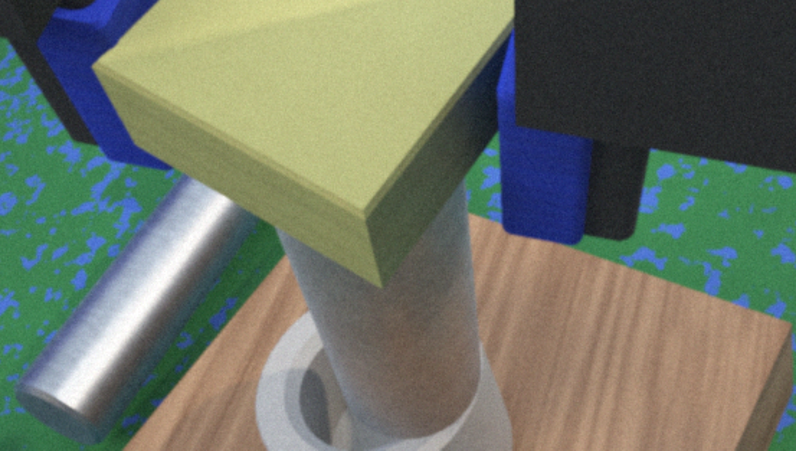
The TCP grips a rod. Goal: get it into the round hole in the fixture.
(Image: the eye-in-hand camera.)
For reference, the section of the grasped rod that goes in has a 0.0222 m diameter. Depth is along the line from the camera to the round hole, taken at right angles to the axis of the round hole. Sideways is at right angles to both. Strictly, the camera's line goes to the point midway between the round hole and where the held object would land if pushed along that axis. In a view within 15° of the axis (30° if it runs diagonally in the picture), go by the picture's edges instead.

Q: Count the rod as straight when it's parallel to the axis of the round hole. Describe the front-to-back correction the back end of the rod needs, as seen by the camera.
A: Leaning away from the camera

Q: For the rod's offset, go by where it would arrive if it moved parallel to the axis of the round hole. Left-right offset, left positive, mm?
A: -6.6 mm

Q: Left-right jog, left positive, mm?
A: 6.6 mm

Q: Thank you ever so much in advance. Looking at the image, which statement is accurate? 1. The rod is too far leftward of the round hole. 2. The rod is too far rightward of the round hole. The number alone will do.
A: 2

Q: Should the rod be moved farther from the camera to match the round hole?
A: Yes

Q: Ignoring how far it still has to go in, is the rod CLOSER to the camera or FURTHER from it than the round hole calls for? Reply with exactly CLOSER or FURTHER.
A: CLOSER

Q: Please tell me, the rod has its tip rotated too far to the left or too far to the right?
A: Too far to the left.
